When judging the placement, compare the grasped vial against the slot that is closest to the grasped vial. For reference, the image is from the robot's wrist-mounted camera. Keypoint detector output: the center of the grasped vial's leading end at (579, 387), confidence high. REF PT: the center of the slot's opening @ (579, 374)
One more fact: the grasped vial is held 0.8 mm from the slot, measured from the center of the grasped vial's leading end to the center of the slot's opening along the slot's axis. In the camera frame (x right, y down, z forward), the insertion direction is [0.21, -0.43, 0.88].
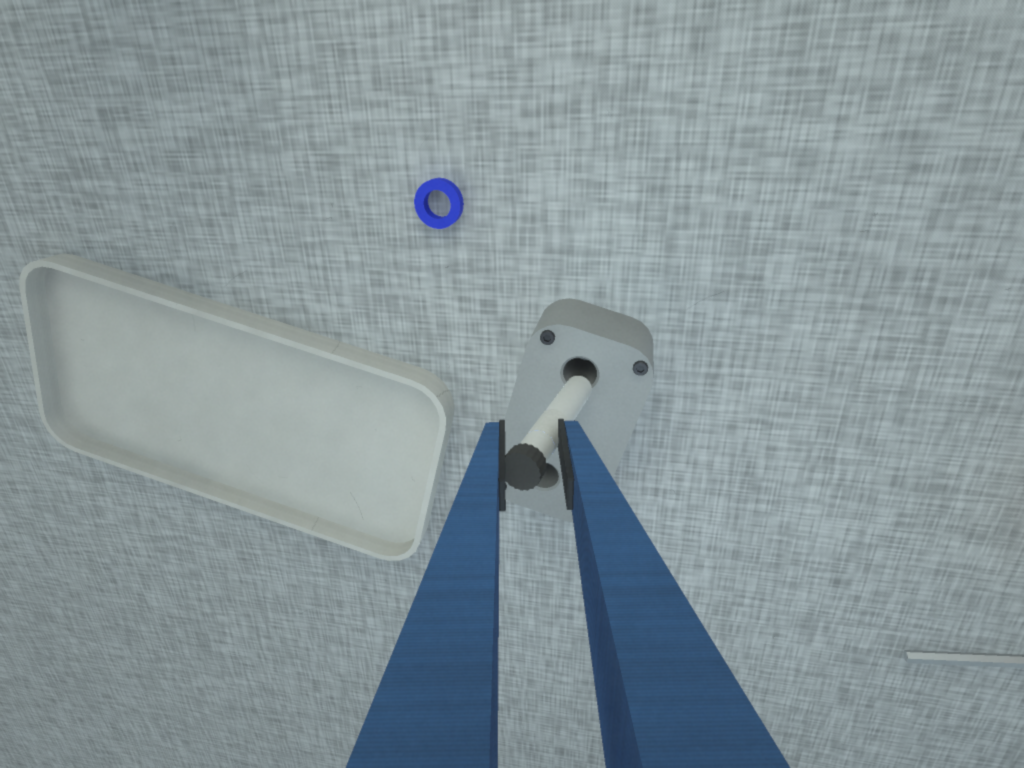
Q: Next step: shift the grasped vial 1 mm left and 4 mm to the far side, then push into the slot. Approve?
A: Not yet. That move goes the wrong way. Tilt the grasped vial's back end 9.6 deg right, pivoting on its tip. Shift the grasped vial 1 mm left and 4 mm to the near side. Then slide it straight in.
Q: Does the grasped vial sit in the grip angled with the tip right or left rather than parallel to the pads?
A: Right
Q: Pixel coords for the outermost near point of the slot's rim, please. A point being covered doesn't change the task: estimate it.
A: (583, 358)
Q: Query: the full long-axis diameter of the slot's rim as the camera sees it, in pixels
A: 34
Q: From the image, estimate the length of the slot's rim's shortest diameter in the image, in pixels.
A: 31
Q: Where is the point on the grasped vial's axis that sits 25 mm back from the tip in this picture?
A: (555, 420)
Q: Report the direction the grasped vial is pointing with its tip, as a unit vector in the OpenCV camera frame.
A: [0.36, -0.38, 0.85]
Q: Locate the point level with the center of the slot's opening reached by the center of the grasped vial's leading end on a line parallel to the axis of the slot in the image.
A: (580, 385)
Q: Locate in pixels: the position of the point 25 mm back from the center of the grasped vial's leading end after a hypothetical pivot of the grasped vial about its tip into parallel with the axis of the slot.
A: (570, 426)
